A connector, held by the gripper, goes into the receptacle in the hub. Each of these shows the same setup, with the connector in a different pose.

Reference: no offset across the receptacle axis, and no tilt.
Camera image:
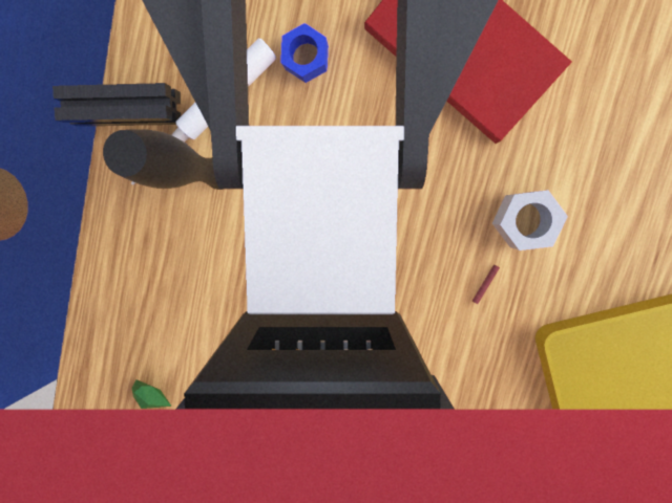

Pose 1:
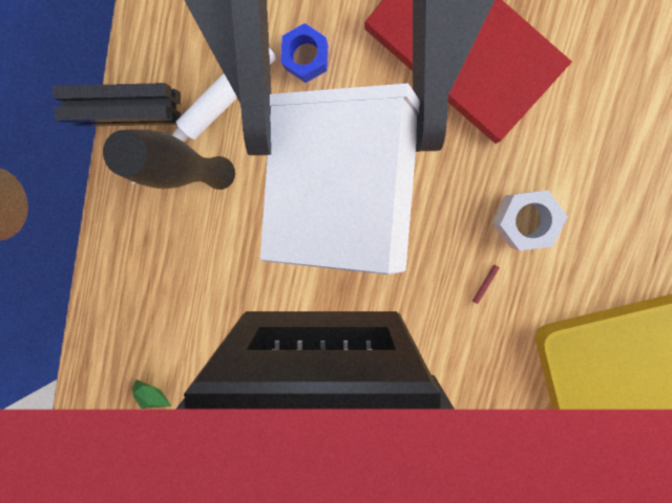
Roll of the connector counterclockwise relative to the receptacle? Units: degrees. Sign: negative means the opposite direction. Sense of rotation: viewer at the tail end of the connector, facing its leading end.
-24
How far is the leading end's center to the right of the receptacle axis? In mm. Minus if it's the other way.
+2
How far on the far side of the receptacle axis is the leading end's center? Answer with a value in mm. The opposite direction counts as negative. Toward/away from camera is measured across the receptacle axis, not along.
+3
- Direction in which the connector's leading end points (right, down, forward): [-0.08, 1.00, 0.03]

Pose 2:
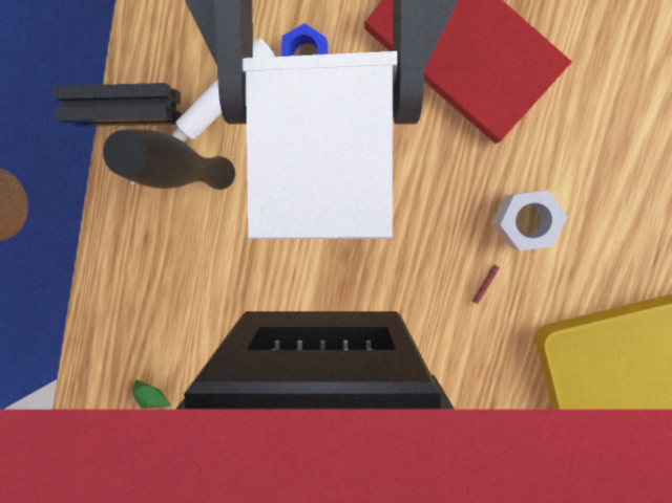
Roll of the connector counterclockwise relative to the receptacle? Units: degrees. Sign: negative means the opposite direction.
-6
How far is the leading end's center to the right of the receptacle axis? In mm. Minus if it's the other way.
0
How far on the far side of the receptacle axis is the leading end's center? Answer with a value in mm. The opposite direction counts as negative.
+3
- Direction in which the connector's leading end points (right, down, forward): [0.00, 1.00, 0.04]
